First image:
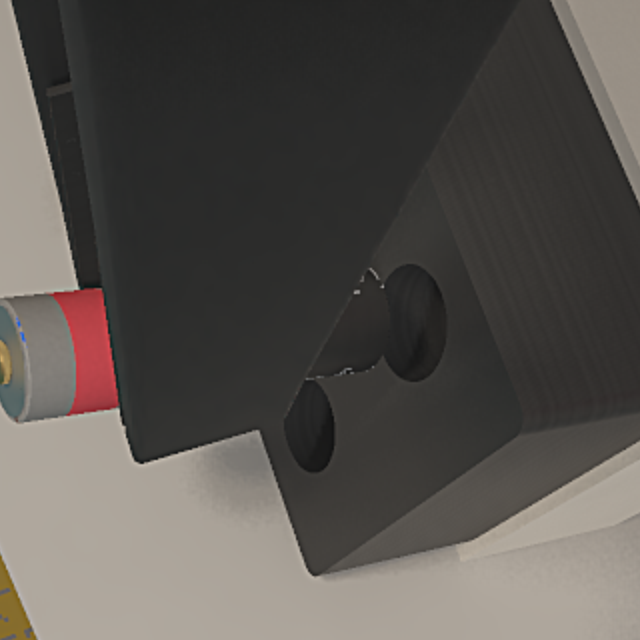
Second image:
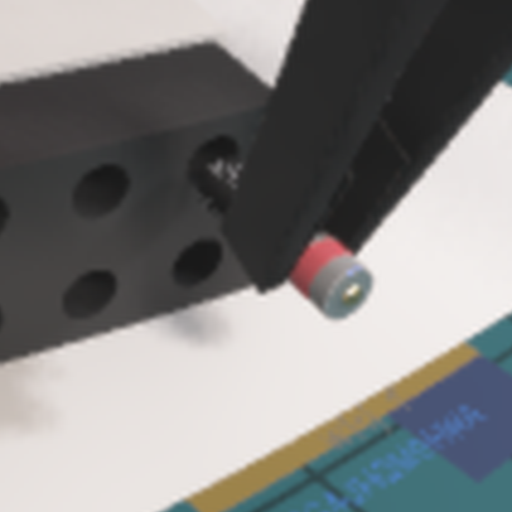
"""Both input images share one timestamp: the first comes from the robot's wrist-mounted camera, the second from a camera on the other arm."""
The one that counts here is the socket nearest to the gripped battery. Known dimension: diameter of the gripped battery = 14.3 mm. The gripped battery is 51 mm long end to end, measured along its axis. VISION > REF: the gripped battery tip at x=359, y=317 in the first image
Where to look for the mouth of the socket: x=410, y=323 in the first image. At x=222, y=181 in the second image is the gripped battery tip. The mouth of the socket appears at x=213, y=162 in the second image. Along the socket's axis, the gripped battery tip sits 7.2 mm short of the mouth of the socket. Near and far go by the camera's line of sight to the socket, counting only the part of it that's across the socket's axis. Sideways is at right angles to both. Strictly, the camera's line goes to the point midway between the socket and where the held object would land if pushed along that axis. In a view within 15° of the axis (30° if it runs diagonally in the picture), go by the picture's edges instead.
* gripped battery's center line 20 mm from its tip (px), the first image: x=230, y=333
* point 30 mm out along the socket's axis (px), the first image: x=215, y=349
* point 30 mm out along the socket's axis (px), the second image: x=283, y=229
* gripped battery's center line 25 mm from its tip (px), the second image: x=282, y=236
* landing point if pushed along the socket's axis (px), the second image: x=206, y=166
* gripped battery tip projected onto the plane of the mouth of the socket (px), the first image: x=403, y=312

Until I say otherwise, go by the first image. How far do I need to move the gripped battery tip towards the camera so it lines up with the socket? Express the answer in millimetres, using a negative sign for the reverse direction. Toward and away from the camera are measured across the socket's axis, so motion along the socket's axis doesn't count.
+1.4

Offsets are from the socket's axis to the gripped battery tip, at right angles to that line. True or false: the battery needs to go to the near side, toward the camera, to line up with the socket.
True

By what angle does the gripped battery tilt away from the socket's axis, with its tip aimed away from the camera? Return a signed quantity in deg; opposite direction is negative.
+1.4

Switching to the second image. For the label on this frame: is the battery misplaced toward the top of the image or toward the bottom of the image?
Bottom

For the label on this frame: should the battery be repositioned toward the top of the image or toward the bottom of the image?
Top
